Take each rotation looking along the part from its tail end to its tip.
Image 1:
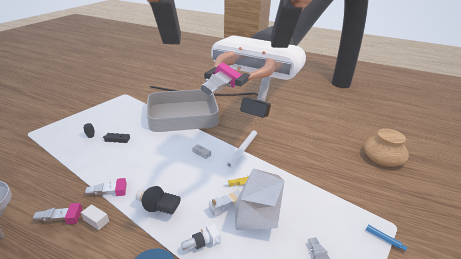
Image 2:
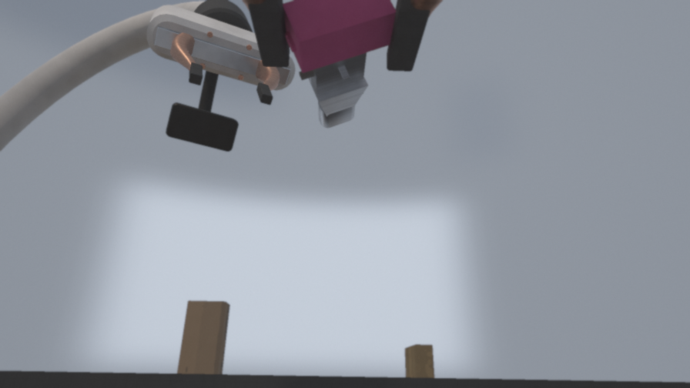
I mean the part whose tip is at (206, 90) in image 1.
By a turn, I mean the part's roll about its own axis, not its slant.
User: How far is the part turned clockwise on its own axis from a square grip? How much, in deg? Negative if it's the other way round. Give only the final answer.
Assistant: -23
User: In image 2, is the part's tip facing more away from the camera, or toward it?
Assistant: away
